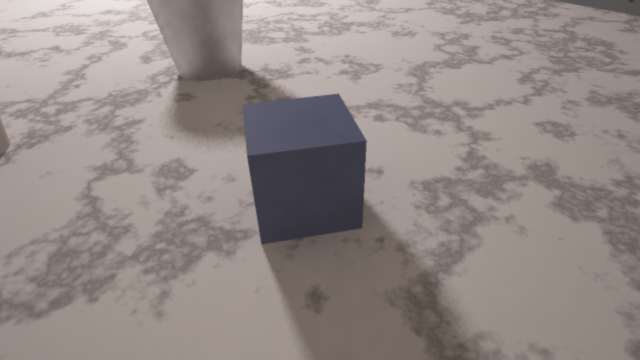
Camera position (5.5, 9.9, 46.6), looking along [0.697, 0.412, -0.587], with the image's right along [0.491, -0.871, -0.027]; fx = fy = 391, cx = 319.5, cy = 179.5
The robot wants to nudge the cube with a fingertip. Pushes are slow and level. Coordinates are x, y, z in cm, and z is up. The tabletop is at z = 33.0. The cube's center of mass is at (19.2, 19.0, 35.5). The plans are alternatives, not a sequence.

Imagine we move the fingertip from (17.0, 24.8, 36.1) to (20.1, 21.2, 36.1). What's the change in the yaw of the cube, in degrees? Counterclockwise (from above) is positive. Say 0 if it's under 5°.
-30

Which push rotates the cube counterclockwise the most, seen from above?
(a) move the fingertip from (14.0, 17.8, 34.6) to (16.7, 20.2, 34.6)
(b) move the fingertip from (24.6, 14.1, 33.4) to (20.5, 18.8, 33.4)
(b)

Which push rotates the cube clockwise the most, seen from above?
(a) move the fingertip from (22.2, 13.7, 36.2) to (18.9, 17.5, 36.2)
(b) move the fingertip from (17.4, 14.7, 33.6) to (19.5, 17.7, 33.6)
(a)

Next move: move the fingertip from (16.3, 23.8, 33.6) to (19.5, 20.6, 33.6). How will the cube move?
It slides, and turns clockwise by about 35° (seen from above).

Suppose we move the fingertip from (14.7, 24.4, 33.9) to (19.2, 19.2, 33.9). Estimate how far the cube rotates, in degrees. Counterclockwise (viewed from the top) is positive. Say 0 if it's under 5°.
0

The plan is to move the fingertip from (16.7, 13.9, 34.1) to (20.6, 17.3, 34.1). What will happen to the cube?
It slides, and turns counterclockwise by about 40° (seen from above).
